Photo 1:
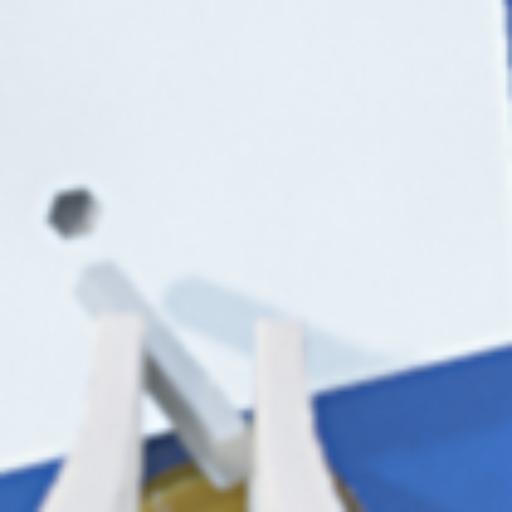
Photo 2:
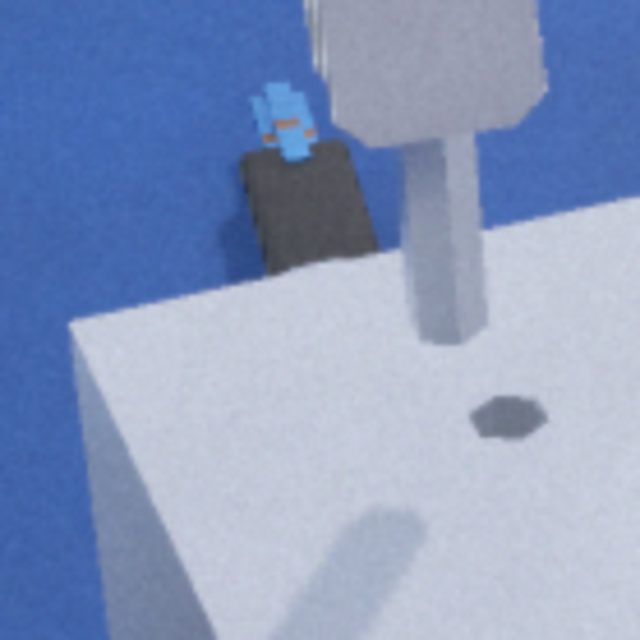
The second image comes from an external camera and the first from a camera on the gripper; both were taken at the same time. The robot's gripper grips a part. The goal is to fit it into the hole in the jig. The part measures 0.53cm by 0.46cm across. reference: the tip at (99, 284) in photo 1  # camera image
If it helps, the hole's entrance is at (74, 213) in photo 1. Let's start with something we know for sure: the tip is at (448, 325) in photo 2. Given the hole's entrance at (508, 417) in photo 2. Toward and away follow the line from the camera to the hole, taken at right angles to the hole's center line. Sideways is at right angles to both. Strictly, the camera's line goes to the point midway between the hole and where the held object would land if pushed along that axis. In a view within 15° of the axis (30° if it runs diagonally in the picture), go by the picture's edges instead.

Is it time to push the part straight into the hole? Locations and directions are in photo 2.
Not yet. Swing the part's rear end 6.1° to the far side, pivoting on its tip. Shift the part 3 mm right and 1 mm to the far side. Then push it straight in.
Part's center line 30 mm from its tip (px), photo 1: (224, 443)
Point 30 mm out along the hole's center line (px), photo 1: (151, 354)
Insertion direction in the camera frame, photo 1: [-0.25, -0.42, 0.87]
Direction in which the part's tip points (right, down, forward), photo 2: [0.00, 0.77, 0.64]
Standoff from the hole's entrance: 8 mm
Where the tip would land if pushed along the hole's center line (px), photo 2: (456, 429)
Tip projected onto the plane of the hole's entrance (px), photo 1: (81, 249)
